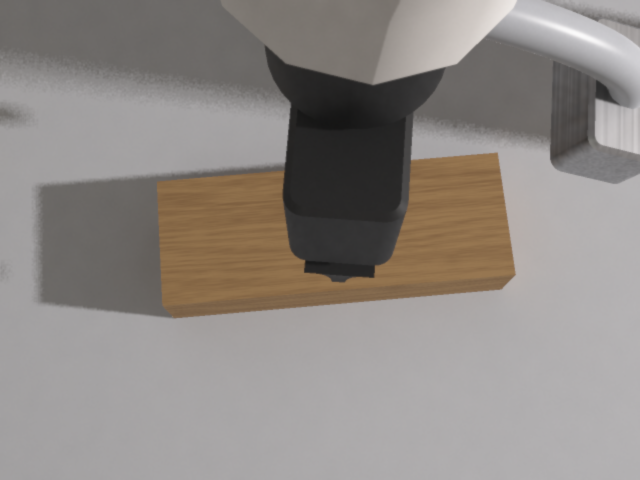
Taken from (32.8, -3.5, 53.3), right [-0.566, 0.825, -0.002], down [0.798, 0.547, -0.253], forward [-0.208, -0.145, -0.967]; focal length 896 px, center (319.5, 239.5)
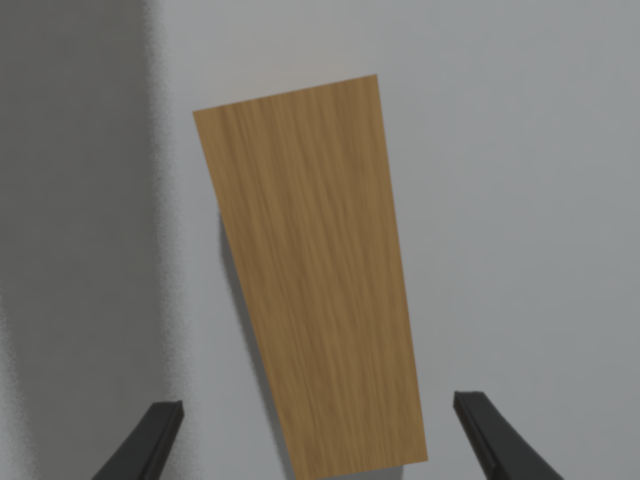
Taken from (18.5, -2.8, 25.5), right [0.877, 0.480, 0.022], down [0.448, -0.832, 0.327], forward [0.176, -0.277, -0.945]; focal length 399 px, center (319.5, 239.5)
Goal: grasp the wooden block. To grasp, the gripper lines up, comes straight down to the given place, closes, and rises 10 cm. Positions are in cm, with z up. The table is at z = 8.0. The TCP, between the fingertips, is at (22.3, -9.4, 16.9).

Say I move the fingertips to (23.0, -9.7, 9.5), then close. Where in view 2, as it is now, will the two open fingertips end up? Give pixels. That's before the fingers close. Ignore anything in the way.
(245, 298) and (406, 293)

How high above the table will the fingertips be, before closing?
1.5 cm

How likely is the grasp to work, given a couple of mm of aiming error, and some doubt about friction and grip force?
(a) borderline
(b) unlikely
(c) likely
c

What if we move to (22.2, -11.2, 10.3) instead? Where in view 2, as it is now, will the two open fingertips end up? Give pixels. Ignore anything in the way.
(211, 325) and (377, 320)

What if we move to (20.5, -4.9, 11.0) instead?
(235, 183) and (431, 178)

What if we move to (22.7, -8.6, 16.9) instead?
(212, 390) and (485, 381)

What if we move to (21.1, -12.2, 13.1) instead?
(154, 375) and (349, 368)
